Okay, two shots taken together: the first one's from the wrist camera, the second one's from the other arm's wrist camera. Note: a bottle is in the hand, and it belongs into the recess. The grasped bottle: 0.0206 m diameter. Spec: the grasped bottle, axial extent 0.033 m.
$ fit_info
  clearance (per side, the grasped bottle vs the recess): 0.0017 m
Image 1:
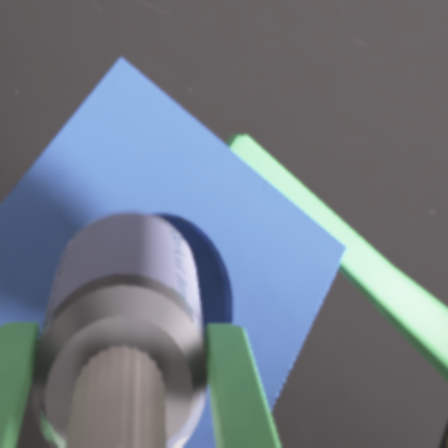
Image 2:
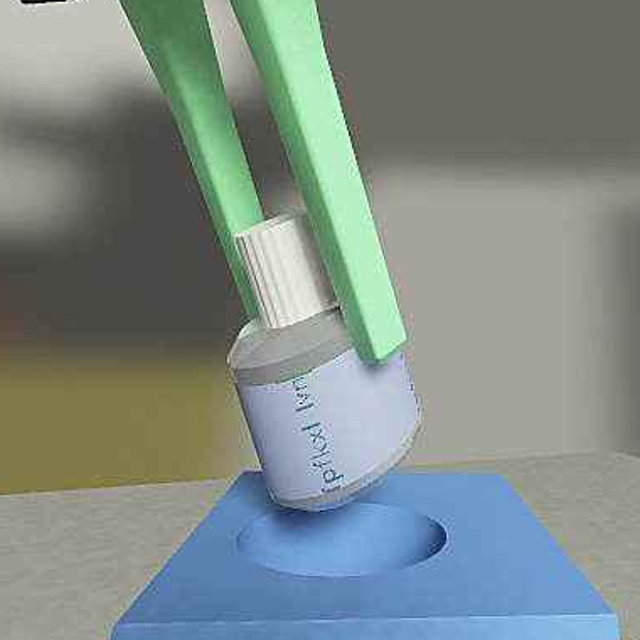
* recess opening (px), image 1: (156, 304)
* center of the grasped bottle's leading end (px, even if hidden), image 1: (126, 274)
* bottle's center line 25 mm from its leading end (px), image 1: (117, 429)
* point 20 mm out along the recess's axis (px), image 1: (161, 316)
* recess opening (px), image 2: (344, 533)
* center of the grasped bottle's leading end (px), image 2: (352, 460)
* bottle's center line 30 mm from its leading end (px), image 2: (281, 242)
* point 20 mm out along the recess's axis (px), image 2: (361, 345)
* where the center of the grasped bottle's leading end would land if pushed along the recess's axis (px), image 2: (347, 516)
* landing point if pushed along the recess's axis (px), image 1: (127, 273)
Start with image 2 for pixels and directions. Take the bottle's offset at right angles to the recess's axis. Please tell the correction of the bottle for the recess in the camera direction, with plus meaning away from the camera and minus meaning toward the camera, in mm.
-6.2 mm
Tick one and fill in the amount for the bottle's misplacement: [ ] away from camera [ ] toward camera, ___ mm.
Away from camera, 6.2 mm
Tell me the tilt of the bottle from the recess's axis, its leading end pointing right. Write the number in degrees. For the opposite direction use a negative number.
23
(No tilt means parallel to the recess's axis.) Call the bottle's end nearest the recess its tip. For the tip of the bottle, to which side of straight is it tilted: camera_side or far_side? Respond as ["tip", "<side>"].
["tip", "far_side"]
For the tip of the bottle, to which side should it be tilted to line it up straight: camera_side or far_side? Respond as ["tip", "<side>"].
["tip", "camera_side"]
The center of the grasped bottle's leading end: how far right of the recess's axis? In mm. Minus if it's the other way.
0.2
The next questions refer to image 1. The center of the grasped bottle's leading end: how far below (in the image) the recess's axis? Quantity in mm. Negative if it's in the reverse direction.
-3.8
